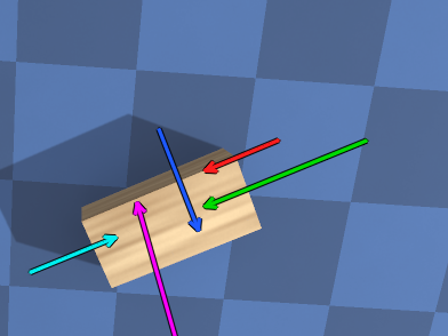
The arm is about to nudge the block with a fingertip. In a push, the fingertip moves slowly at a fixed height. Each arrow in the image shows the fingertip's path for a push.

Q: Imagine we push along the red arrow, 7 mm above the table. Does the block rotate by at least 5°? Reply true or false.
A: true

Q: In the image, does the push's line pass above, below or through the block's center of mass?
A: Above it
